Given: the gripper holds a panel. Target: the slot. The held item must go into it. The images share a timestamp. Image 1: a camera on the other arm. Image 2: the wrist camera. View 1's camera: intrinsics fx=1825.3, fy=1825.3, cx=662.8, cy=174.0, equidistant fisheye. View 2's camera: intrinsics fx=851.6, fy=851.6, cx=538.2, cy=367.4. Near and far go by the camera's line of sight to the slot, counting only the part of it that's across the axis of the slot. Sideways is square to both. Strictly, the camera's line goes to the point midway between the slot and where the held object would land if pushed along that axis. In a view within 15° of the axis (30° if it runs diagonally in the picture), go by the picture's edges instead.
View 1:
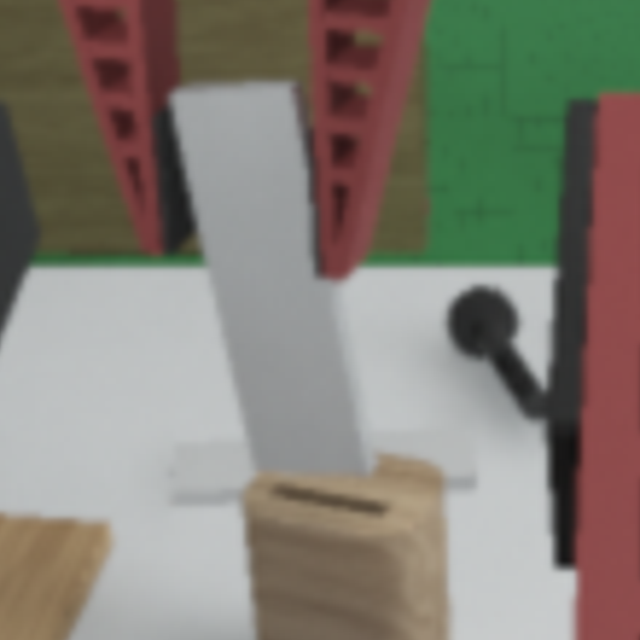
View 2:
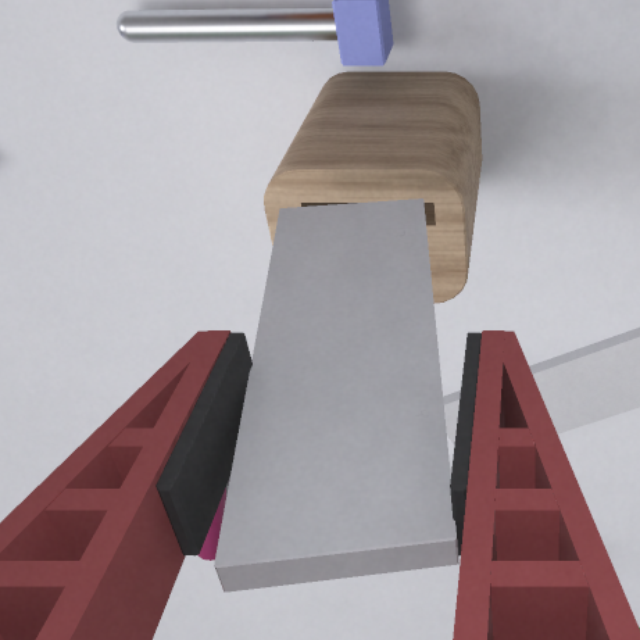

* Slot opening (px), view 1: [328, 499]
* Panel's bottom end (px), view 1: [315, 468]
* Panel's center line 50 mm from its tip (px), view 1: [259, 207]
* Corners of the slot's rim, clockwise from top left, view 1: [276, 483], [391, 504], [383, 516], [266, 495]
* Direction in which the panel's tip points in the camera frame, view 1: [0.12, 0.93, 0.35]
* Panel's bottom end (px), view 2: [354, 214]
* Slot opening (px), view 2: [369, 214]
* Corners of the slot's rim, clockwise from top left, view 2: [300, 202], [434, 202], [435, 225], [305, 225]
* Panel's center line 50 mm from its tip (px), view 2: [346, 419]
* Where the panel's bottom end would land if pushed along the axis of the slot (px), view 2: [364, 186]
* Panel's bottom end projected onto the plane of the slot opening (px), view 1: [318, 515]
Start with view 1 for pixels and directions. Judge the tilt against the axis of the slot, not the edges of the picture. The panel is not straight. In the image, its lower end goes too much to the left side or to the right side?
right
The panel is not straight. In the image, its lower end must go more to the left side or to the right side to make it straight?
left
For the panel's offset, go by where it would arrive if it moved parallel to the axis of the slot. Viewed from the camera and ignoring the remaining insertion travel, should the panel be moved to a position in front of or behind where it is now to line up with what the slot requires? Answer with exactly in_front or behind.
behind
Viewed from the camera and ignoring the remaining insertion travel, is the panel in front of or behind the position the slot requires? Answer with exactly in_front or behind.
in_front
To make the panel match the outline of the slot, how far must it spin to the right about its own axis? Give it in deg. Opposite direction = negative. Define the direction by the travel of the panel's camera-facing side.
0
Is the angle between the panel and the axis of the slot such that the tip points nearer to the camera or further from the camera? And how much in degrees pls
Nearer, 4°
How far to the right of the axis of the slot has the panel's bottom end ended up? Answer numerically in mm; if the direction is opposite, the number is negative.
-2.0
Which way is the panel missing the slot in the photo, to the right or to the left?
It's missing it to the left.
